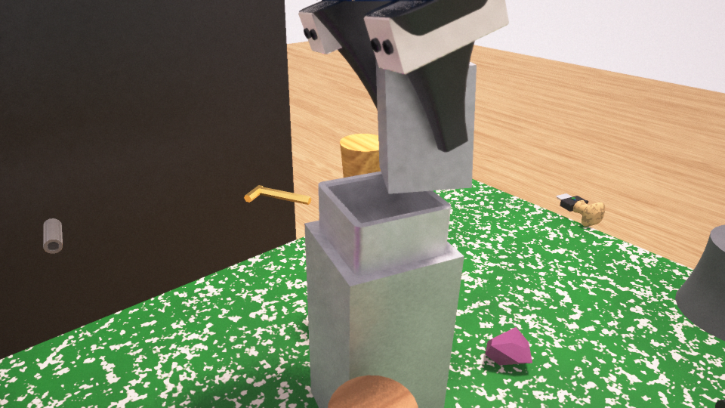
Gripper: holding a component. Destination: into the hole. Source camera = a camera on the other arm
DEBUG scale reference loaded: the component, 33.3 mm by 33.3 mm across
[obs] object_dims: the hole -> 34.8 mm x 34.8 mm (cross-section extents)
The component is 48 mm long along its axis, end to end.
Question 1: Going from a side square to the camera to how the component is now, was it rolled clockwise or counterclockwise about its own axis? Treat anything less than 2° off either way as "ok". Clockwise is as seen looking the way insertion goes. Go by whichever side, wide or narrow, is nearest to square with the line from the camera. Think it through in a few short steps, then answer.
Across its leading end, its midline runs from (383, 179) to (461, 173)
Square to the camera, that would run from (383, 176) to (462, 176)
So it's rolled about 11° counterclockwise
Answer: counterclockwise
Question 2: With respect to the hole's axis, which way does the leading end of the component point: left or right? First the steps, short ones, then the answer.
Leading end at (422, 176)
20 mm back along its center line: (422, 130)
If it were straight, that would be at (426, 131)
The difference has a component of 3.6 px left
At about 2.46 px/mm, that's 3.6 / 2.46 = 1.5 mm
Its upper end leans asin(1.5 / 20) = 4° that way, so its leading end points right
Answer: right
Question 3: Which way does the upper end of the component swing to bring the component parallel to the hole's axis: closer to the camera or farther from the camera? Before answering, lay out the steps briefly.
Leading end at (422, 176)
20 mm back along its center line: (422, 130)
If it were straight, that would be at (426, 131)
The difference has a component of 1.2 px farther from the camera
At about 0.82 px/mm, that's 1.2 / 0.82 = 1.5 mm
Its upper end leans asin(1.5 / 20) = 4° that way, so its leading end points closer to the camera
Answer: closer
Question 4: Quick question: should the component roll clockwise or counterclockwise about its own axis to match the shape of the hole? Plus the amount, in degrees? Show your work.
Across its leading end, its midline runs from (383, 179) to (461, 173)
Matched to the hole, that would run from (387, 184) to (455, 169)
So it's rolled about 20° clockwise
Answer: 20° counterclockwise
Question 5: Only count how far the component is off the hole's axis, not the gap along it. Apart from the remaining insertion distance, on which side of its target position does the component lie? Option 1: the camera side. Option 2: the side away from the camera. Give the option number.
2
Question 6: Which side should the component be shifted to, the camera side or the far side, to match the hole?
The camera side, 10.1 mm.
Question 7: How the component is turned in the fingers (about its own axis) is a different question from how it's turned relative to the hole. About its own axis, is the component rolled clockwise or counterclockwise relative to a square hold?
clockwise
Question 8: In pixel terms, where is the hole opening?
(382, 194)
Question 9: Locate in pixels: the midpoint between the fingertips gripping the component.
(421, 132)
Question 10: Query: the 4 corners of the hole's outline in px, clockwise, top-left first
(327, 184), (399, 171), (440, 204), (361, 221)
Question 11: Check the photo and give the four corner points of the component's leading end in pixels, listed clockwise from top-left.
(379, 166), (451, 161), (471, 187), (388, 193)
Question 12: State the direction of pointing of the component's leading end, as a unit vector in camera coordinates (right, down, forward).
[0.05, 0.92, 0.39]
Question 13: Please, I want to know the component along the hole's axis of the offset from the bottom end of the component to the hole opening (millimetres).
4.6
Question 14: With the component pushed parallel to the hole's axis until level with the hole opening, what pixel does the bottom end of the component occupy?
(421, 186)
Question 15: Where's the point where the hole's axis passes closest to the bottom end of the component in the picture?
(382, 184)
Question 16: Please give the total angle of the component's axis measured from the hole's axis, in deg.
6
